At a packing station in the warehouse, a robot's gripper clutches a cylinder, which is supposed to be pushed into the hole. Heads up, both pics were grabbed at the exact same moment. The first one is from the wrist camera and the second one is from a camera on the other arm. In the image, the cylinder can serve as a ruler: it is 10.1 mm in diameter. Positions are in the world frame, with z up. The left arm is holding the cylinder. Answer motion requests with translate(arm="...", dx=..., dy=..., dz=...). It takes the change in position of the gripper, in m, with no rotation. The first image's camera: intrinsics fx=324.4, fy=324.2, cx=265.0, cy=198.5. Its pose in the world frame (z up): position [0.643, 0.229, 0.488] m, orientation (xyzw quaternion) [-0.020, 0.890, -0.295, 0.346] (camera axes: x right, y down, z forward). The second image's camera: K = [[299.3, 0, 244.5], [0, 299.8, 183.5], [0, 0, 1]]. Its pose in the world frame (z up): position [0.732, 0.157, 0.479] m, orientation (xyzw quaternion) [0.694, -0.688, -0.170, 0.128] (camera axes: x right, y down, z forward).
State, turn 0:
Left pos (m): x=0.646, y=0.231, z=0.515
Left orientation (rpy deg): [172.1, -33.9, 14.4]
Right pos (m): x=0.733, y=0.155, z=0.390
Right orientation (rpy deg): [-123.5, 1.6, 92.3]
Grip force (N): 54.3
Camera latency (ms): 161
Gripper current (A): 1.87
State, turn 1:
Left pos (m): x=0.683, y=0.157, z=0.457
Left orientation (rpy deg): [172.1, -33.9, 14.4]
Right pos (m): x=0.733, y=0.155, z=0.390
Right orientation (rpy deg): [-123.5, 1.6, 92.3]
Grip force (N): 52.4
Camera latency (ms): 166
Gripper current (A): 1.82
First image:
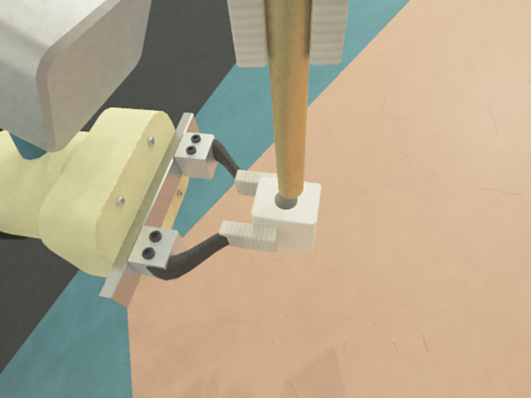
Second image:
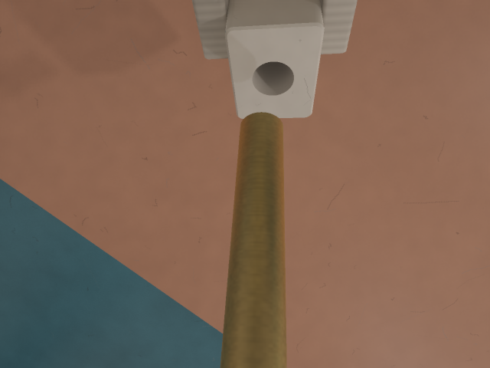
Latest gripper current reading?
1.82 A
